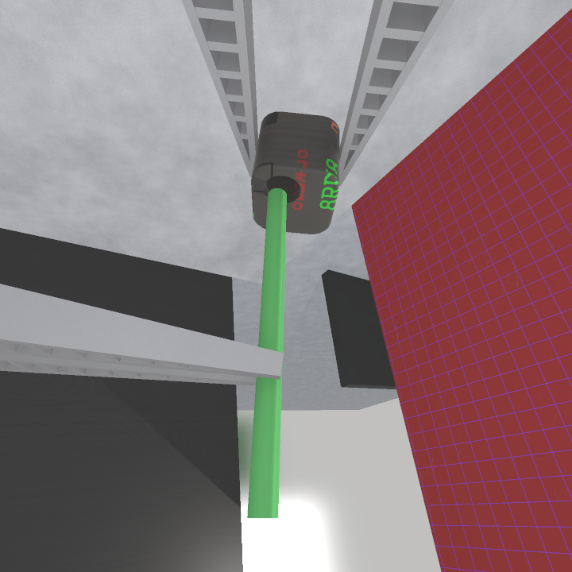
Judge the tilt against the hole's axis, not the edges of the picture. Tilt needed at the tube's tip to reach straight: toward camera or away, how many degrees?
Toward, 2°
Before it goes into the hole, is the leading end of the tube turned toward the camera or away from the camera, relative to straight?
away
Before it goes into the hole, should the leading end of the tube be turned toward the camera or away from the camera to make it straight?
toward
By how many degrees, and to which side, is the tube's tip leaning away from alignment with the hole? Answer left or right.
3 degrees, left
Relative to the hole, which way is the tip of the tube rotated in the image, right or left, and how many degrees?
Left, 3 degrees
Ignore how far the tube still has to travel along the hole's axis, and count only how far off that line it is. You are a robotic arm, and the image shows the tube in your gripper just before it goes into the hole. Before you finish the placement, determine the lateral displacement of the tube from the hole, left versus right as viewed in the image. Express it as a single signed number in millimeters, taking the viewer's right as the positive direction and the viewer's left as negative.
-1.6 mm
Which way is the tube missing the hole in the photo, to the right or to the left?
It's missing it to the left.
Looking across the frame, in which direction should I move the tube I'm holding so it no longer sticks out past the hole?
To the right.
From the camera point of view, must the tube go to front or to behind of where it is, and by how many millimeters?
To front, 2.1 mm
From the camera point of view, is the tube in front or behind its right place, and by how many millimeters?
Behind, 2.1 mm
